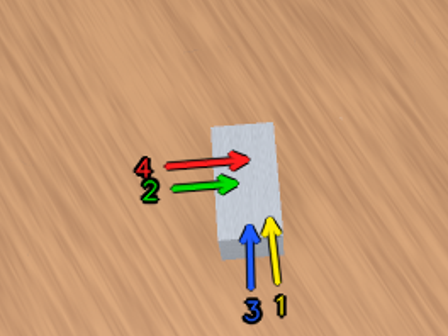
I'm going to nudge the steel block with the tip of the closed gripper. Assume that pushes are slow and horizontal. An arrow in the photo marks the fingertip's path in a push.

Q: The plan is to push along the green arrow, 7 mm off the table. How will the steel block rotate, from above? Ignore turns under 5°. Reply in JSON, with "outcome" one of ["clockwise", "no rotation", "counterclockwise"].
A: {"outcome": "clockwise"}

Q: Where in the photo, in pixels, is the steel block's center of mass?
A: [247, 191]

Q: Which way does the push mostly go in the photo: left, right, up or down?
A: right

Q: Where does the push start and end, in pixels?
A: From [174, 188] to [234, 183]
